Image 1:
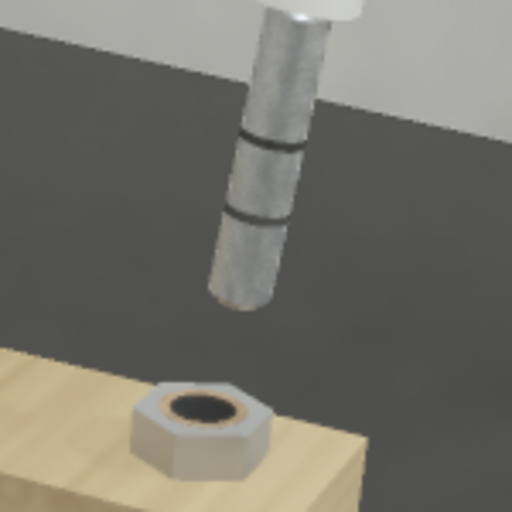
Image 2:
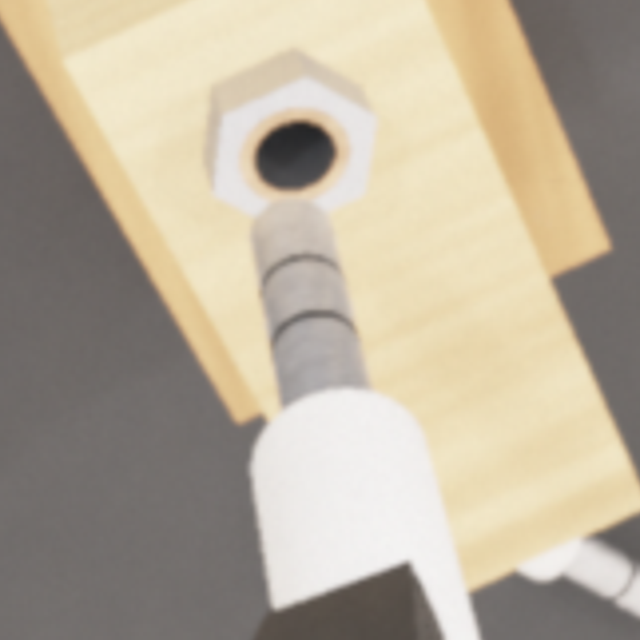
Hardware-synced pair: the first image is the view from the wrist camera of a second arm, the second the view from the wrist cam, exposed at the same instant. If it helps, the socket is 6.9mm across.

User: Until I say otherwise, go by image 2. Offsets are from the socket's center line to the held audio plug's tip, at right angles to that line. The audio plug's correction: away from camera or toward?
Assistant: Away from the camera.
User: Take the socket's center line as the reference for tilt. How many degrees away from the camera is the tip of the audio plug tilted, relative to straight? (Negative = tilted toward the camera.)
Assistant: 5°
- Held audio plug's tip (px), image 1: [237, 301]
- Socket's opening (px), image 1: [203, 408]
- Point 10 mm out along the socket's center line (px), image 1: [211, 316]
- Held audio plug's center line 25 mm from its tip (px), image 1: [290, 54]
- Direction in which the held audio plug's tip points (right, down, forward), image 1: [-0.19, 0.87, 0.45]
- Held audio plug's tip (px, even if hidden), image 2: [290, 228]
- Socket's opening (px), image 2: [295, 156]
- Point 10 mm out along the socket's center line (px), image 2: [321, 224]
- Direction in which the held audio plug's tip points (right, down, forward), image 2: [-0.18, -0.51, 0.84]
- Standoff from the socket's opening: 11.2 mm
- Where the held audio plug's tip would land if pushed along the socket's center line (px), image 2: [261, 151]
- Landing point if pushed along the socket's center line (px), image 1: [227, 405]
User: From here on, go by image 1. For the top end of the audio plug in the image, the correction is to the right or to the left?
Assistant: left
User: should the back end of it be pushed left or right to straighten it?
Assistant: left
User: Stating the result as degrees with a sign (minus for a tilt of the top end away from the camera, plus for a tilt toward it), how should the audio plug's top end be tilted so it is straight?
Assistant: +2°
